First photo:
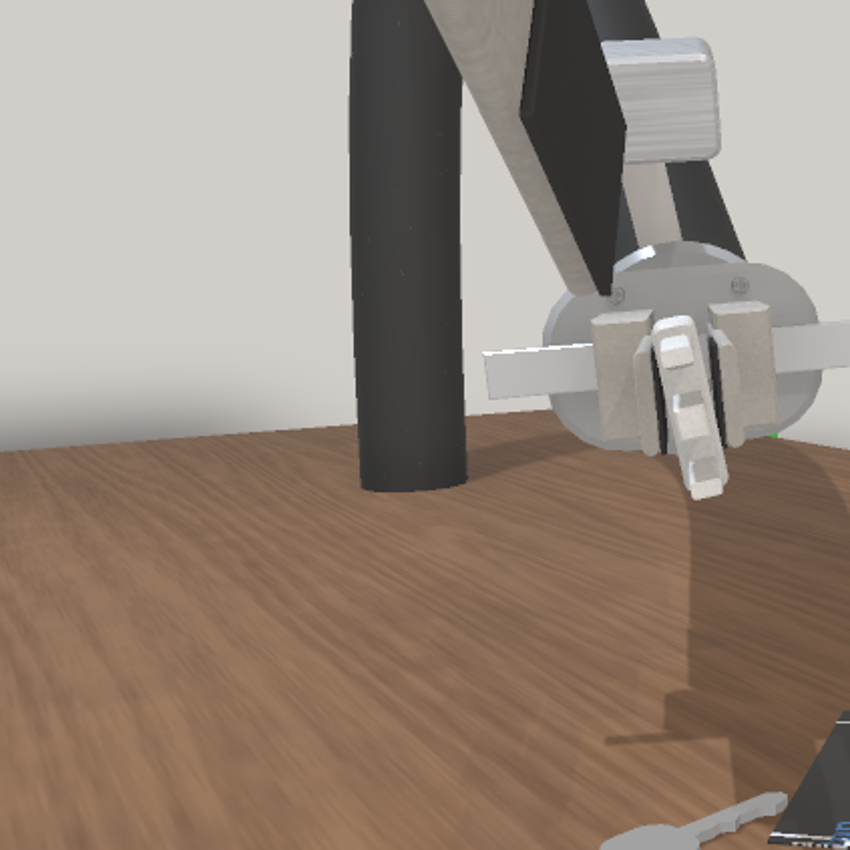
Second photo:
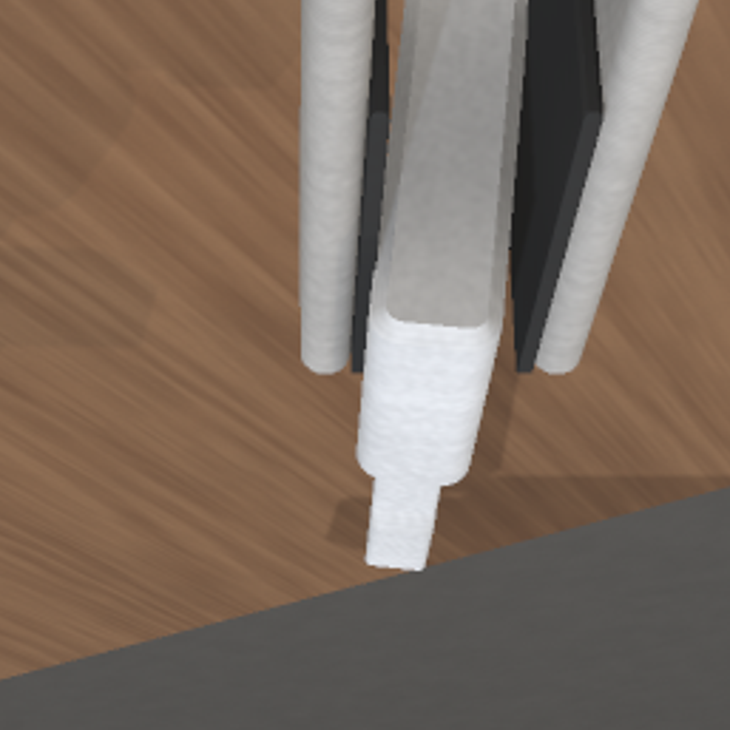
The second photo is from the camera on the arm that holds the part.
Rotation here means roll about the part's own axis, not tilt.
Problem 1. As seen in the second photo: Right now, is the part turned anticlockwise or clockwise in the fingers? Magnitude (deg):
Clockwise, 7 degrees
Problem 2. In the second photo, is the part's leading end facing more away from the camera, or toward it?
Away
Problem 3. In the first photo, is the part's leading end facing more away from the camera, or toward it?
Toward
